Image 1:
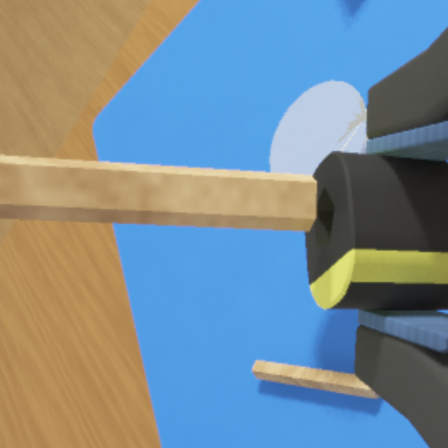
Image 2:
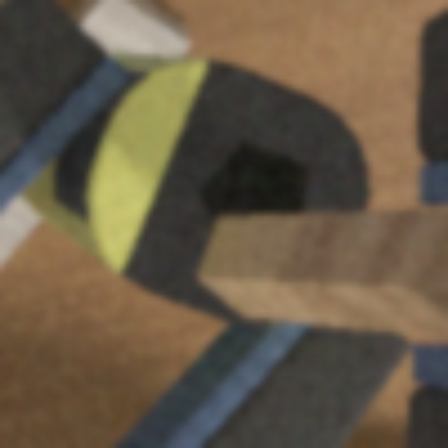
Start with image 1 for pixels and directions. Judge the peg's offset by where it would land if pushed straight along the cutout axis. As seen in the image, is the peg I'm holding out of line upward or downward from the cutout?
upward
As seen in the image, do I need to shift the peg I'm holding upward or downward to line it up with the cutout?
downward
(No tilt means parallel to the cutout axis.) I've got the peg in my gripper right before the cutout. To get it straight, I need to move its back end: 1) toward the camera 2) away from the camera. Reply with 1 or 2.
1
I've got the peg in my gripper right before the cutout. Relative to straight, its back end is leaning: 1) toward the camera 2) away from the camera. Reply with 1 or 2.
2
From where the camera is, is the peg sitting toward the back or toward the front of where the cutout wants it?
front
